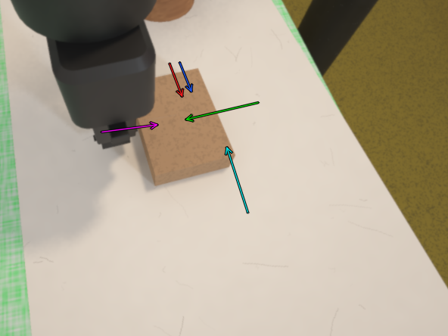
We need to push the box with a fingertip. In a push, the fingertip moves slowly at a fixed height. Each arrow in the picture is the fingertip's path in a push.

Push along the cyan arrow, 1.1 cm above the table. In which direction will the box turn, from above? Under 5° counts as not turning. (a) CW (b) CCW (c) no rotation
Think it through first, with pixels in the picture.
The push goes from [247, 212] to [226, 147].
In the picture, it goes mostly up.
The center of mass is at [177, 124].
The push's line passes right of the center of mass.
Pushing up, right of the center of mass, turns it counterclockwise.
Answer: b
